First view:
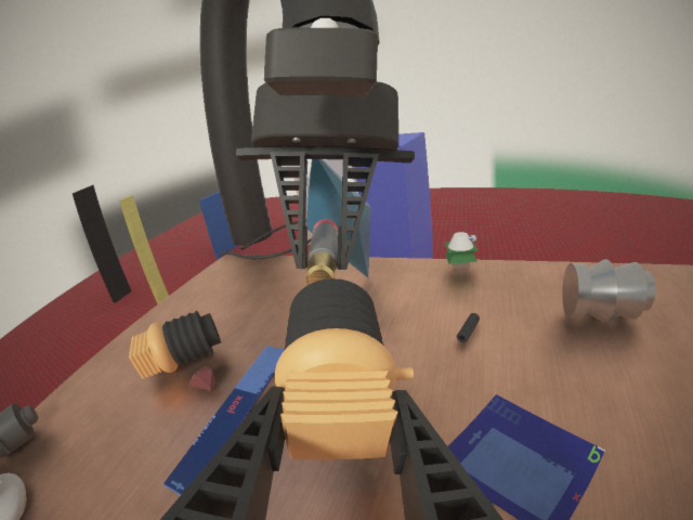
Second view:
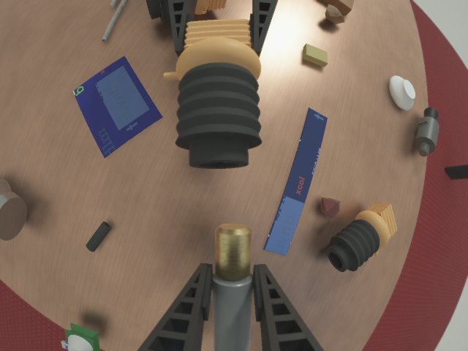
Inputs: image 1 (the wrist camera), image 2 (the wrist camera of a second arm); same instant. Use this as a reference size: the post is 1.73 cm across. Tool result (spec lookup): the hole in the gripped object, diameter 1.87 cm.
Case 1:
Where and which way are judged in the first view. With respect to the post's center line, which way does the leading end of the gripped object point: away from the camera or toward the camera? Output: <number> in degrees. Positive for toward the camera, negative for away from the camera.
4
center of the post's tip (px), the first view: [320, 280]
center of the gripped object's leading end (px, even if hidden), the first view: [331, 304]
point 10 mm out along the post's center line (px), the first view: [319, 287]
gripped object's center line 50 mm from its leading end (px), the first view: [335, 377]
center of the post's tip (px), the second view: [233, 226]
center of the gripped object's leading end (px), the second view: [218, 165]
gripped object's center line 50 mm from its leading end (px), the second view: [218, 71]
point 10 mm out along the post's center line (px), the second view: [233, 205]
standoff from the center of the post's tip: 28.3 mm
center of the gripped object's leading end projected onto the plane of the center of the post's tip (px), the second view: [218, 225]
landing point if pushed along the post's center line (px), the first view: [332, 280]
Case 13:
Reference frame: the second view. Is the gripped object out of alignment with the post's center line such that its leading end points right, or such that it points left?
right
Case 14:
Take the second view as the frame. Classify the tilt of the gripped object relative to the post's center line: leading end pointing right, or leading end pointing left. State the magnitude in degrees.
right, 2 degrees
